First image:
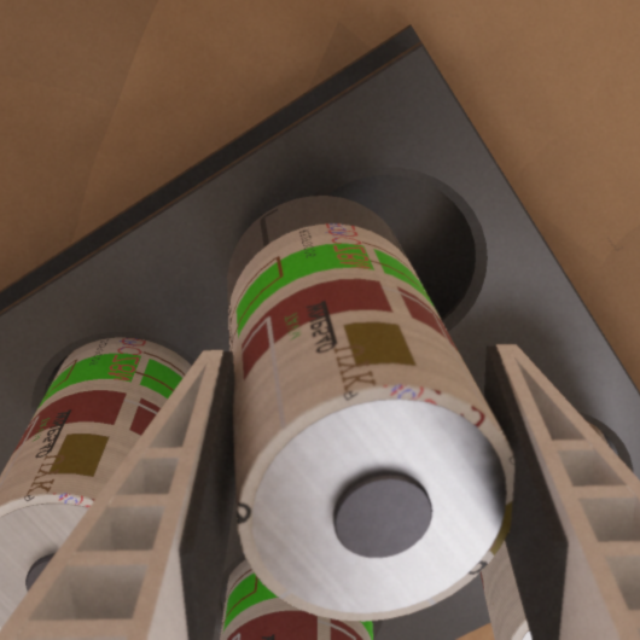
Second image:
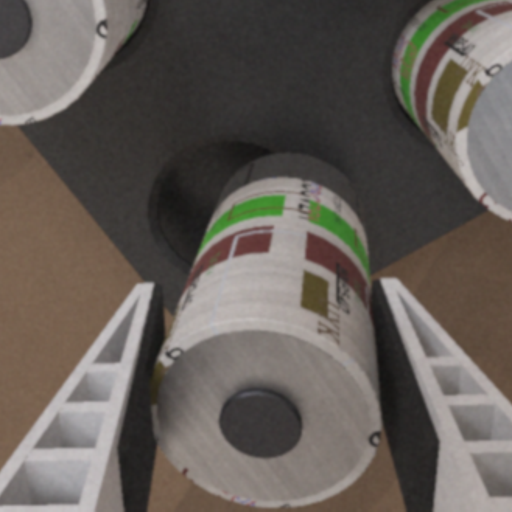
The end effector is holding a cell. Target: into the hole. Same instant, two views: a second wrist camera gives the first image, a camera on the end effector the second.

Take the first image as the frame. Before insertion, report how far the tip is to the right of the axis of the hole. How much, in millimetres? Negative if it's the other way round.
-12.9
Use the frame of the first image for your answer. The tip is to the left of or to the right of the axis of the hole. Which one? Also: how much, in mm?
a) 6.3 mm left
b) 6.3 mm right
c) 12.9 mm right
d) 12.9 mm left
d
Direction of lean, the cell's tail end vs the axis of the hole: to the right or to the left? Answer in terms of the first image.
right
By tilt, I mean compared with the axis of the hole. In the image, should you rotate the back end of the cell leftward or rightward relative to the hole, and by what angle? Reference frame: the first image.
Leftward, 8°
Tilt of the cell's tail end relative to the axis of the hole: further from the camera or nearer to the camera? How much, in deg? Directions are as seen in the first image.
0°
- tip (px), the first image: [317, 278]
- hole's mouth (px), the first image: [384, 263]
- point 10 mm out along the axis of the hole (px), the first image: [388, 288]
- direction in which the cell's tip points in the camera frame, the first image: [-0.13, -0.32, 0.94]
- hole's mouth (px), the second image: [232, 213]
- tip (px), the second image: [289, 221]
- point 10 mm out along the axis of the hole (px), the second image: [232, 233]
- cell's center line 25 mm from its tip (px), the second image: [281, 281]
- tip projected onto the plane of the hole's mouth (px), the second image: [288, 211]
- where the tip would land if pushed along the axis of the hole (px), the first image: [317, 266]
